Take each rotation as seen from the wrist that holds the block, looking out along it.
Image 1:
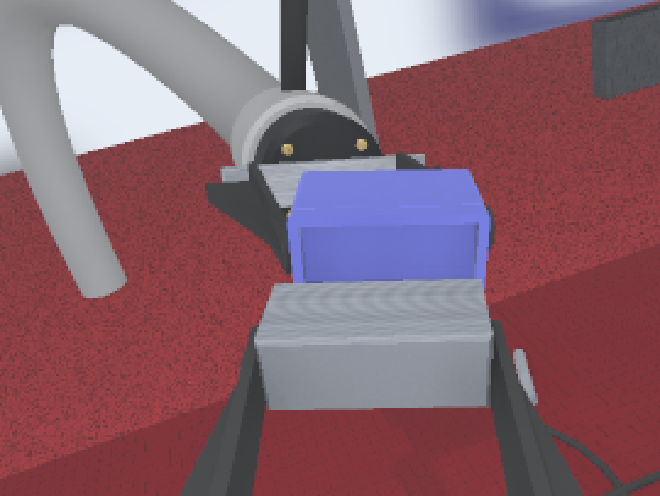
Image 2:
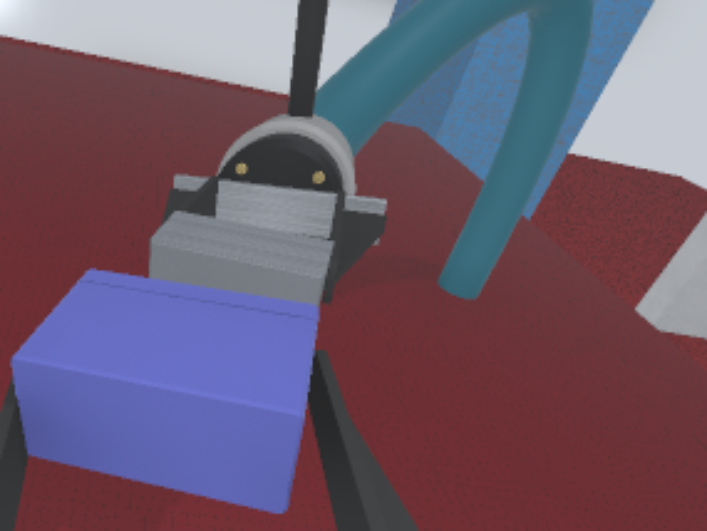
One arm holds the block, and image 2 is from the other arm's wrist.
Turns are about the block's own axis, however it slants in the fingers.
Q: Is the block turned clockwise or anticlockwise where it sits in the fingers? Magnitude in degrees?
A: 2° anticlockwise
